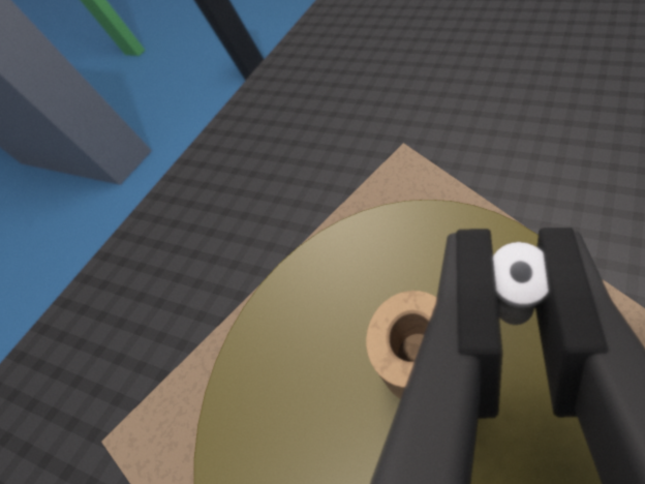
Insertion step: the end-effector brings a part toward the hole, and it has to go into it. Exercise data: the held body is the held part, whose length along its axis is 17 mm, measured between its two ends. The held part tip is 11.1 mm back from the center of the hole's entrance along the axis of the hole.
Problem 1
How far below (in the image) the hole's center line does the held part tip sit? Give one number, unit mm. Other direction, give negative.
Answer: -3.9
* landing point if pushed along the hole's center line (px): (509, 318)
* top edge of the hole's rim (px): (412, 312)
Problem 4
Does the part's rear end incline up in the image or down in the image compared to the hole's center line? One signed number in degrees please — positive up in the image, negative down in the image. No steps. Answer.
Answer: 2.8
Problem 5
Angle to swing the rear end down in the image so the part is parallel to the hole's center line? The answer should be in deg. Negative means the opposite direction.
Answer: 2.8
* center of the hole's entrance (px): (411, 336)
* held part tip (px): (514, 304)
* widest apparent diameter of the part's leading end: 42 px
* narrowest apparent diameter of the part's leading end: 39 px
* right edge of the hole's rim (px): (434, 336)
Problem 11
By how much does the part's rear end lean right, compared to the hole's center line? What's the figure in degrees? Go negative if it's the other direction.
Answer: -0.5
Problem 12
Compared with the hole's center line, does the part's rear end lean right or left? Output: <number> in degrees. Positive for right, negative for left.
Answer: -0.5
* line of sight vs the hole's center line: 13.8°
